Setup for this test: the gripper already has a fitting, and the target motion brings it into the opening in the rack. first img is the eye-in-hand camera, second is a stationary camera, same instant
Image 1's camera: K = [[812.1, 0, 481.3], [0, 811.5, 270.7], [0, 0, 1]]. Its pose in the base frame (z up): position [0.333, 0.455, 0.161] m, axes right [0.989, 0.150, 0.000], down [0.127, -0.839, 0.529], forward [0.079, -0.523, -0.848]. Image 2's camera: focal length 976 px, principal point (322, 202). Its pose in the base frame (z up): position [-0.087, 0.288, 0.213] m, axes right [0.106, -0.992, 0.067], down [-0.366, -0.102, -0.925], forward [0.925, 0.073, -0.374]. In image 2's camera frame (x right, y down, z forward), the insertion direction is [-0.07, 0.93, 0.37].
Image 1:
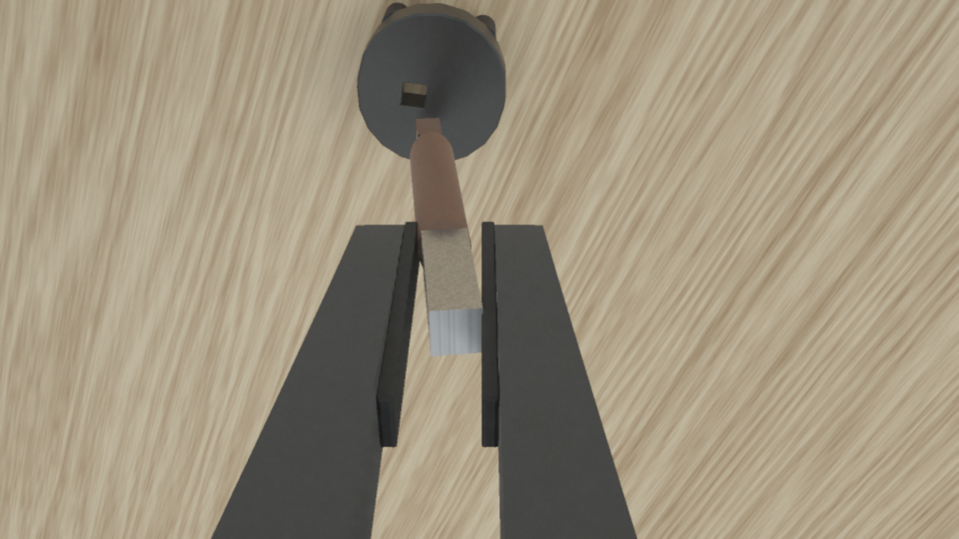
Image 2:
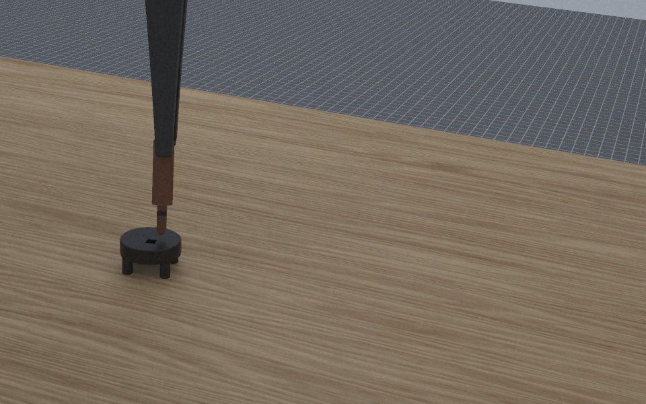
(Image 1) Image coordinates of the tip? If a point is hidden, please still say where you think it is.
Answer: (427, 124)
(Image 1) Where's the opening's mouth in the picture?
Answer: (413, 95)
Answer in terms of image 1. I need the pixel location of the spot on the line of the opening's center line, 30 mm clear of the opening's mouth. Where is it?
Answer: (399, 162)
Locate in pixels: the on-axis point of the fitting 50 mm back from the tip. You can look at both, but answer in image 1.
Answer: (446, 265)
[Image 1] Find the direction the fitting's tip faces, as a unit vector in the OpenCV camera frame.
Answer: [-0.11, -0.53, 0.84]
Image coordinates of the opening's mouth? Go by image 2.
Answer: (151, 241)
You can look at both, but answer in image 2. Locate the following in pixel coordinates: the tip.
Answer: (161, 234)
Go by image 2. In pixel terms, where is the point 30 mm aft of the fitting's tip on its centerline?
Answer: (163, 173)
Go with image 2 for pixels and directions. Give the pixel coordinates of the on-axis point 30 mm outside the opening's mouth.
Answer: (151, 182)
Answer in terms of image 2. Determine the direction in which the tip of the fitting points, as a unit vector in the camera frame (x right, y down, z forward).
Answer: [-0.07, 0.96, 0.27]
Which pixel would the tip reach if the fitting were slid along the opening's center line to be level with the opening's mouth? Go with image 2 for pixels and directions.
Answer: (161, 239)
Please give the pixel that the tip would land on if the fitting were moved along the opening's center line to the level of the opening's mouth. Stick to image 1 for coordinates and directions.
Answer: (427, 118)
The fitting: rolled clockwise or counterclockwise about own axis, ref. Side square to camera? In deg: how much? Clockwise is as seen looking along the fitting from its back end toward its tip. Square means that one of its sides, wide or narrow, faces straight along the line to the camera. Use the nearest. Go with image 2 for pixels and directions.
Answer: Can't tell exactly from this view: probably between 22.0 degrees clockwise and 29.0 degrees counterclockwise. I'd look again from closer, or from another side.
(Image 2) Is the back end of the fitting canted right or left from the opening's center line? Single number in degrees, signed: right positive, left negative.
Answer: 1.2
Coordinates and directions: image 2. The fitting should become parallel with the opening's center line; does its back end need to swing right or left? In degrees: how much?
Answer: Left, 1.2 degrees
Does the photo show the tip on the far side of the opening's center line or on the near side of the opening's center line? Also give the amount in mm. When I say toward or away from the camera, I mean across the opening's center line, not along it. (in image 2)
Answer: Far side, 1.9 mm
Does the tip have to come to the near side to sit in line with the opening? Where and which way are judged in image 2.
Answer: Yes
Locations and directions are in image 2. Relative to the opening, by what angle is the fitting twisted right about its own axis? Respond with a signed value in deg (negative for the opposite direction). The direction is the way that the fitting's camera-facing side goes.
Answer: 8.0
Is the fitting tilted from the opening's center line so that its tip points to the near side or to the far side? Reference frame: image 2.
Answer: Near side
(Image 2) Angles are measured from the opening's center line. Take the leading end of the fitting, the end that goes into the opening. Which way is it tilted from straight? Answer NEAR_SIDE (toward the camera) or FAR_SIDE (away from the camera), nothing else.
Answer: NEAR_SIDE
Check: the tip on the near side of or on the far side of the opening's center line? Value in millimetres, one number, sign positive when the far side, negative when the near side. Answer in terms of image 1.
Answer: 4.0
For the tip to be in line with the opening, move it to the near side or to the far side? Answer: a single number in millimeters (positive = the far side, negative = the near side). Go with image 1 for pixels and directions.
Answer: -4.0
